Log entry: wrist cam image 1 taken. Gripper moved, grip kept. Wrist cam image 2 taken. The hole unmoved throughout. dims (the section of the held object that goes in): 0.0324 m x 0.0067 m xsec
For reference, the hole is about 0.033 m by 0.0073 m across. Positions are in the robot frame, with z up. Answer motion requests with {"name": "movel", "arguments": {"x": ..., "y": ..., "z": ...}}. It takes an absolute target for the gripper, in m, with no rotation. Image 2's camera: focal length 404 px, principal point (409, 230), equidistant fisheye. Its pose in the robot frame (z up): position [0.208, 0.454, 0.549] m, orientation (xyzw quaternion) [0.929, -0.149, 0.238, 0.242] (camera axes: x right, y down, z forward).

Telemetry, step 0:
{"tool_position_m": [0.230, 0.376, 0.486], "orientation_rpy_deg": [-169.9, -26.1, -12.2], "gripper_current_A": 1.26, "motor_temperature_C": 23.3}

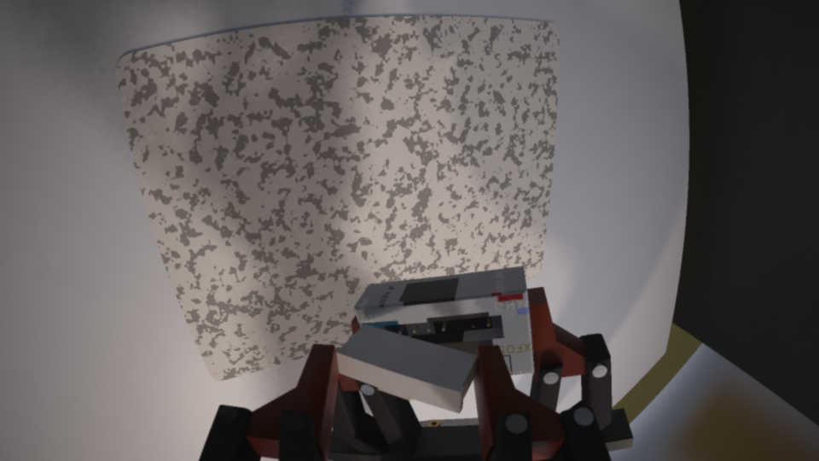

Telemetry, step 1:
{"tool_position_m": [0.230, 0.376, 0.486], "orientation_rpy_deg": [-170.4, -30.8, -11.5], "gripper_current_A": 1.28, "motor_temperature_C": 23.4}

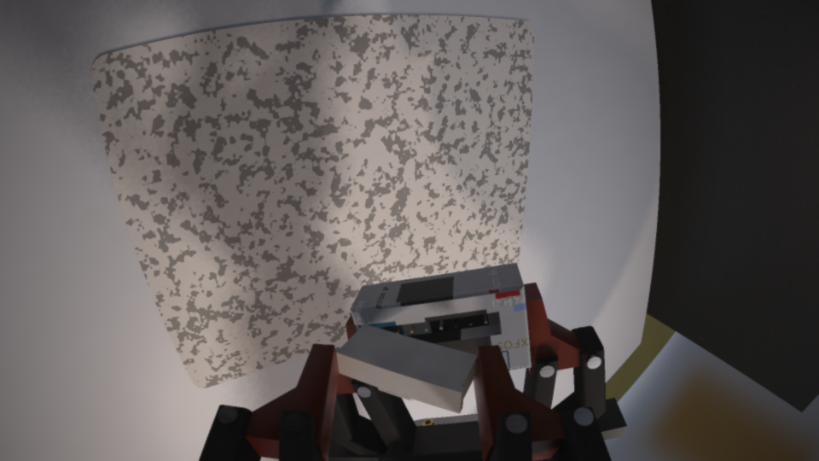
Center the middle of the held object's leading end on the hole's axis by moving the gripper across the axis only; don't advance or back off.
{"name": "movel", "arguments": {"x": 0.235, "y": 0.377, "z": 0.489}}

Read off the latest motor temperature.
23.4 C

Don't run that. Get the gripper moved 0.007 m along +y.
{"name": "movel", "arguments": {"x": 0.230, "y": 0.383, "z": 0.486}}
